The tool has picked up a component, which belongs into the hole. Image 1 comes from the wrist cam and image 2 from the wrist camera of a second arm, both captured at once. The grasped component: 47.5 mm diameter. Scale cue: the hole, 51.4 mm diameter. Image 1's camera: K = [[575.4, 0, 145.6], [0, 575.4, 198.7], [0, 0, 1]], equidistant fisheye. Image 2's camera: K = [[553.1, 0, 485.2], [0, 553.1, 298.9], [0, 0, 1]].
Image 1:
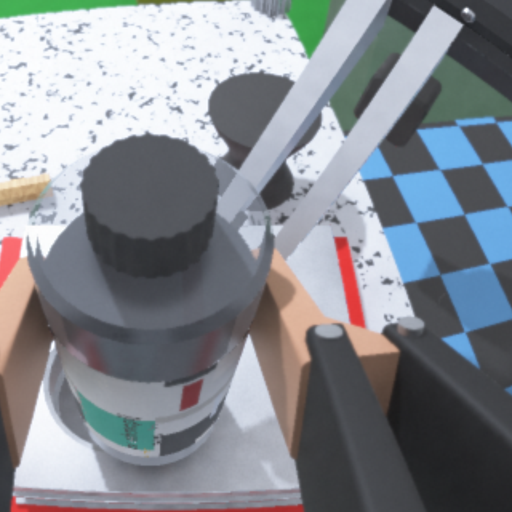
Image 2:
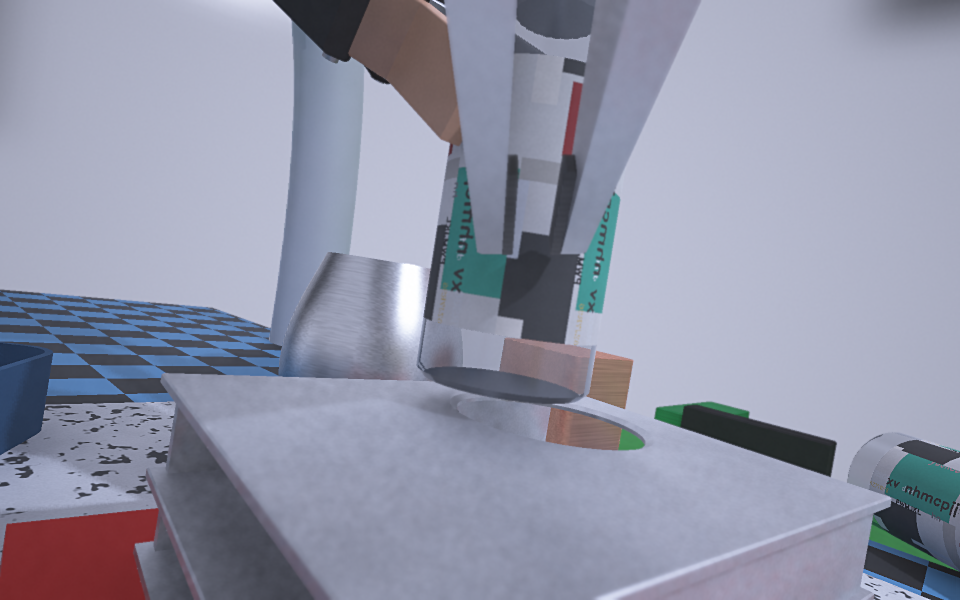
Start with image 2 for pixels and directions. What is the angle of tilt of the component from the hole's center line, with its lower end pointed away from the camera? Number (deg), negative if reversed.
1
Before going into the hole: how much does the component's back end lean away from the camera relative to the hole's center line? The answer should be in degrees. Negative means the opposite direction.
-1
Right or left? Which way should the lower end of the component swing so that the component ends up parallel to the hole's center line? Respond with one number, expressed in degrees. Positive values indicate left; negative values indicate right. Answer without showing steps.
1
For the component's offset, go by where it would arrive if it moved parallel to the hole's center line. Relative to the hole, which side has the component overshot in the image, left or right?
Left
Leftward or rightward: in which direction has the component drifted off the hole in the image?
Leftward
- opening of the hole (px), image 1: [119, 378]
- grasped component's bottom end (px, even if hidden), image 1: [149, 399]
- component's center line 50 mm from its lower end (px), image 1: [149, 337]
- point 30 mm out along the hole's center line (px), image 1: [113, 344]
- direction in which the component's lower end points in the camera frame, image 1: [0.01, 0.63, 0.78]
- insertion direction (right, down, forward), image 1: [0.02, 0.63, 0.78]
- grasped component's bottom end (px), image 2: [501, 383]
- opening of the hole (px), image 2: [549, 416]
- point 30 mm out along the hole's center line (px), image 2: [568, 308]
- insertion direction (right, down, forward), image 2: [-0.17, 0.99, 0.01]
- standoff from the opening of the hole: 6.7 mm
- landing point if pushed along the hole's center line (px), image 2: [497, 407]
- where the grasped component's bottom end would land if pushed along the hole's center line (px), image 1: [150, 405]
